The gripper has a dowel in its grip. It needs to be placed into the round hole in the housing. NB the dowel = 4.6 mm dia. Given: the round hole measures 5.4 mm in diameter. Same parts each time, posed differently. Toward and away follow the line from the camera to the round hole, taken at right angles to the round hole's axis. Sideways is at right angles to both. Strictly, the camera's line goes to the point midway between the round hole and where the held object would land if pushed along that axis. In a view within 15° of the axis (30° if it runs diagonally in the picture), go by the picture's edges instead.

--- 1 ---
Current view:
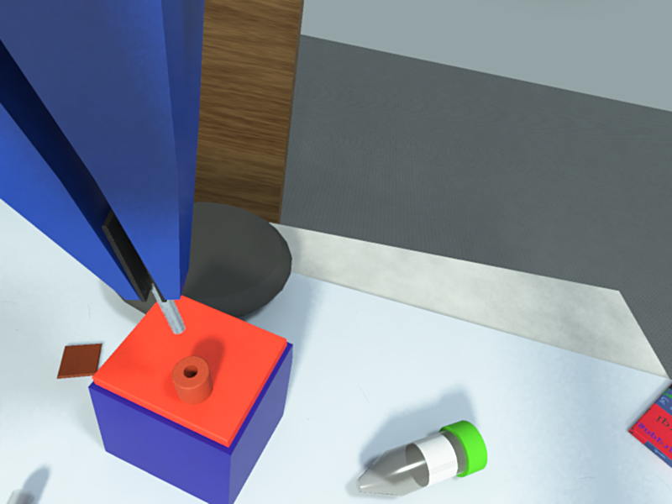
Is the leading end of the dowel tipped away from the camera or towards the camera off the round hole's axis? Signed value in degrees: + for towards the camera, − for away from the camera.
+2
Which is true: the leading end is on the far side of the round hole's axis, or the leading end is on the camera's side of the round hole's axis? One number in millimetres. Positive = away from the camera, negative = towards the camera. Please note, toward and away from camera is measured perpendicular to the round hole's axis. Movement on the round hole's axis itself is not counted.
+1
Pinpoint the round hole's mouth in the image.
(190, 371)
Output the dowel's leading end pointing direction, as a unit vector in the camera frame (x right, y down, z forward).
[-0.01, 0.66, 0.75]
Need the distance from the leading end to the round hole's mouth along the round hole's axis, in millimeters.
29

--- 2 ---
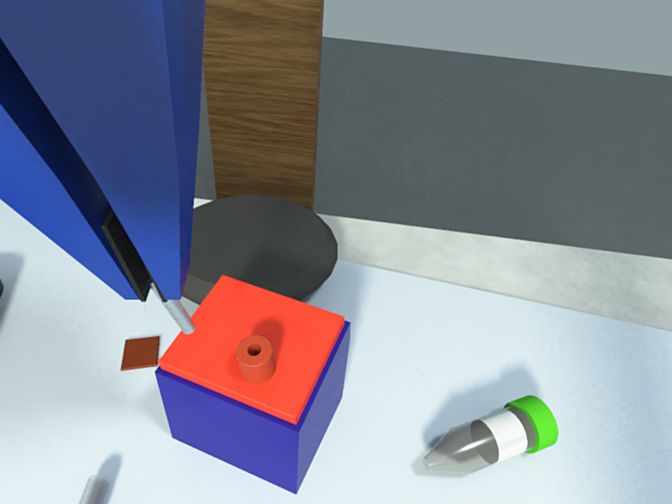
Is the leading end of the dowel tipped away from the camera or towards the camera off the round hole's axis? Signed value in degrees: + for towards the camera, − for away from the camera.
+4
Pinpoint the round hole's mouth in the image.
(254, 349)
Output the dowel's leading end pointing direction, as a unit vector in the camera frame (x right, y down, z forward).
[0.15, 0.66, 0.73]
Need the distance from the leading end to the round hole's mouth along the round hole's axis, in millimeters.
24

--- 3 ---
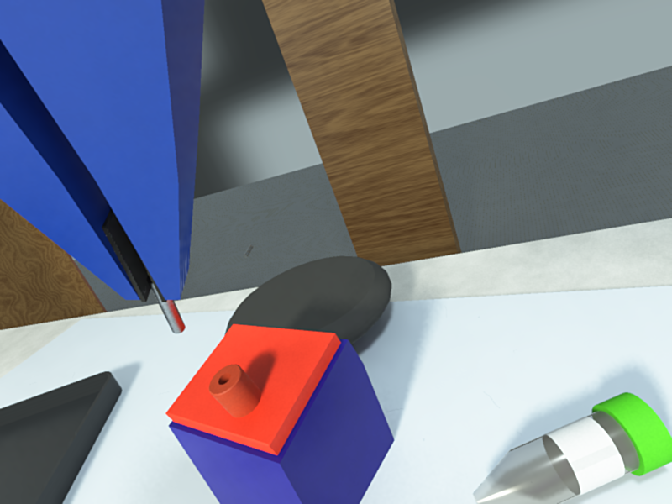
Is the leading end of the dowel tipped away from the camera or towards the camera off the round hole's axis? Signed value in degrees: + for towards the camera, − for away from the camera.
-27
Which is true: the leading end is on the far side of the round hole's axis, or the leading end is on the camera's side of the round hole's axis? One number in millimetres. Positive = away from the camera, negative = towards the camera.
0
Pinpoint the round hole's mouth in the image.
(224, 378)
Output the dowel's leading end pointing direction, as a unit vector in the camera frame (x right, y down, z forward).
[-0.01, 0.66, 0.75]
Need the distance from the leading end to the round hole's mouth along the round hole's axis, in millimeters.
28

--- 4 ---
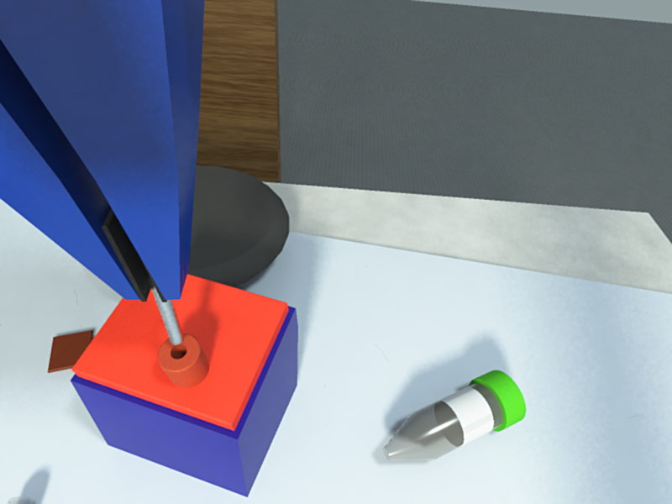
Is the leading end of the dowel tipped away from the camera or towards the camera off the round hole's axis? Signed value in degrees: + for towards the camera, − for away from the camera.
+15
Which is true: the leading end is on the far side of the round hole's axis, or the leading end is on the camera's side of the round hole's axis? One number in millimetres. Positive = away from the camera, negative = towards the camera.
+2
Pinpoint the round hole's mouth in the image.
(178, 351)
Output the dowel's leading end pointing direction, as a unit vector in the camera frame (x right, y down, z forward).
[0.03, 0.81, 0.59]
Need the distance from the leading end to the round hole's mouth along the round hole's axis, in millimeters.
3

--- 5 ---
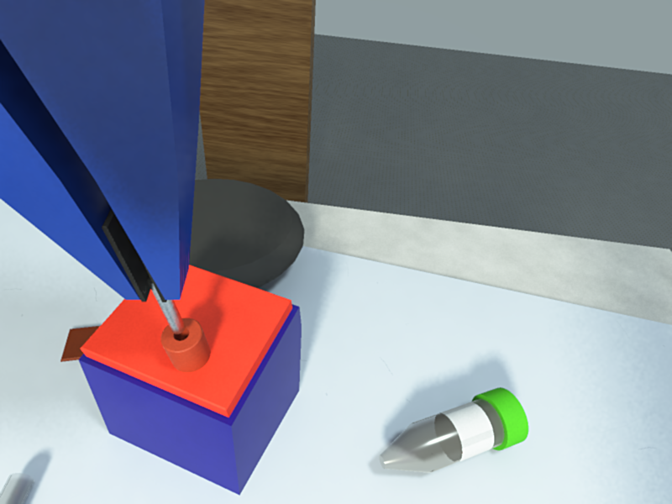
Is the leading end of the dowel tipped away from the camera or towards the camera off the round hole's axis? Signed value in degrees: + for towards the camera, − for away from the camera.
0
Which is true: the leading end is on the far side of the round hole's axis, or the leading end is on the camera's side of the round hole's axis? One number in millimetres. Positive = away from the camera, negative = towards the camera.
0
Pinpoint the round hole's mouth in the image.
(181, 334)
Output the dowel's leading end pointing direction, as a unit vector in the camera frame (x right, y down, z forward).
[-0.01, 0.66, 0.75]
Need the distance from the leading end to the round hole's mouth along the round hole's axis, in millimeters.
4

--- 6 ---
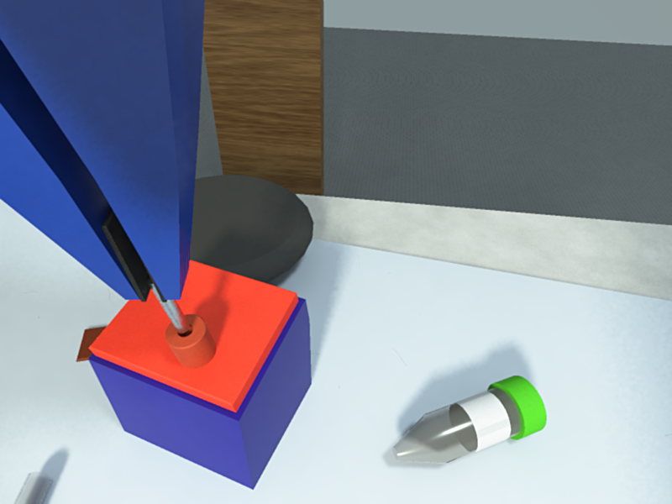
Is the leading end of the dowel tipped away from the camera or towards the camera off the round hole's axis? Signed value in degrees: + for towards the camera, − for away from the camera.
0
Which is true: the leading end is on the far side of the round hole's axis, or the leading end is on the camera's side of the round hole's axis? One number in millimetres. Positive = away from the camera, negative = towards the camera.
0
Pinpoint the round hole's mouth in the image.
(185, 330)
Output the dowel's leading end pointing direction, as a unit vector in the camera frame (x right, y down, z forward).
[0.05, 0.65, 0.76]
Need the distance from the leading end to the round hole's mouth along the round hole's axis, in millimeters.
2

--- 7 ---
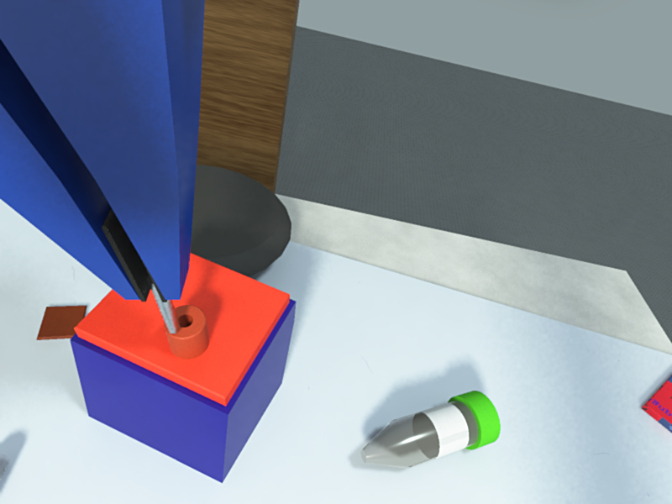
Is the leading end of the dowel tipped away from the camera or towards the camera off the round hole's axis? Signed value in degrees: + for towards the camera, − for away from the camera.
+2
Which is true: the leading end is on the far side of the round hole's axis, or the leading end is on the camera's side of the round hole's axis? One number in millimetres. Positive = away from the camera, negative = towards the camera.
-2
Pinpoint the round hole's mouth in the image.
(185, 320)
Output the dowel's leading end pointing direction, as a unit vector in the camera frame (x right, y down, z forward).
[-0.06, 0.66, 0.75]
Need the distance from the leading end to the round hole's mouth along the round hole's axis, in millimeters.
1

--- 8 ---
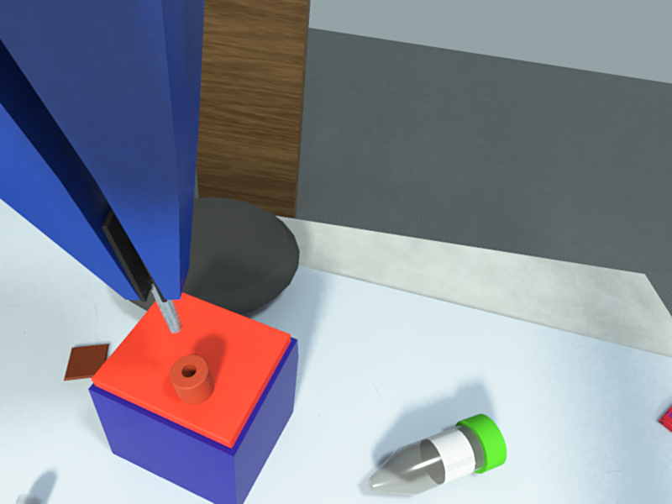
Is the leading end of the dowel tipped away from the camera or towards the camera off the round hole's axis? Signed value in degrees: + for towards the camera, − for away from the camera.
0
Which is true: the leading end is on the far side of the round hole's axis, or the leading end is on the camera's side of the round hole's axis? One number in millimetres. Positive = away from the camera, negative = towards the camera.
+4
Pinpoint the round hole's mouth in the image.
(189, 370)
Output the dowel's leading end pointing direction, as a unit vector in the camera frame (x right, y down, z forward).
[-0.05, 0.65, 0.76]
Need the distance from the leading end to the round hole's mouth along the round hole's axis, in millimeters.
23
